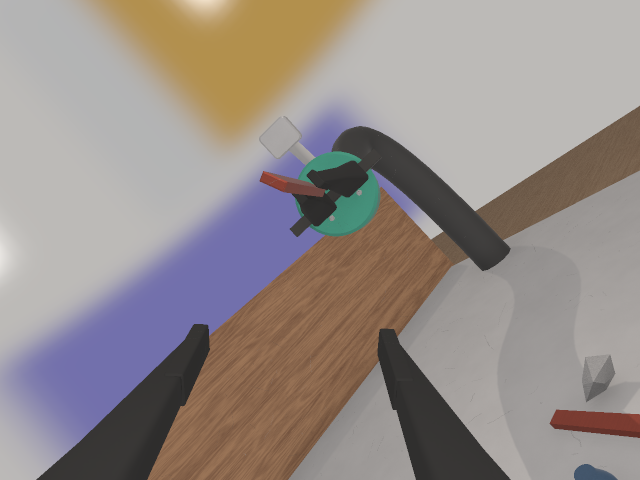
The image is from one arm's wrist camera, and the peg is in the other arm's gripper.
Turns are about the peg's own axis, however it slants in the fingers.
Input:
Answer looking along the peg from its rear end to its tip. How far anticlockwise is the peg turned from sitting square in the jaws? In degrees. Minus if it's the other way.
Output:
-23.3

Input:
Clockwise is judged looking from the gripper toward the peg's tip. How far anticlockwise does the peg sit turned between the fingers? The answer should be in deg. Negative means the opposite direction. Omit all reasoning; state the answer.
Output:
-23.3
